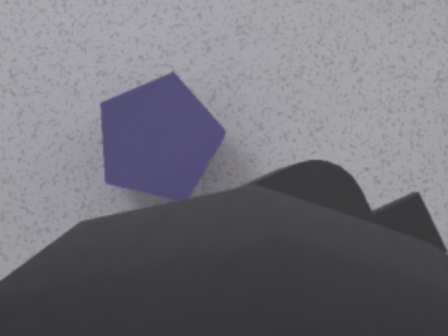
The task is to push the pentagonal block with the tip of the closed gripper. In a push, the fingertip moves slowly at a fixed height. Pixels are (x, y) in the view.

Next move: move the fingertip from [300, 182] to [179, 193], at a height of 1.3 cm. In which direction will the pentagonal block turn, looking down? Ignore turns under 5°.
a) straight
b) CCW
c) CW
c
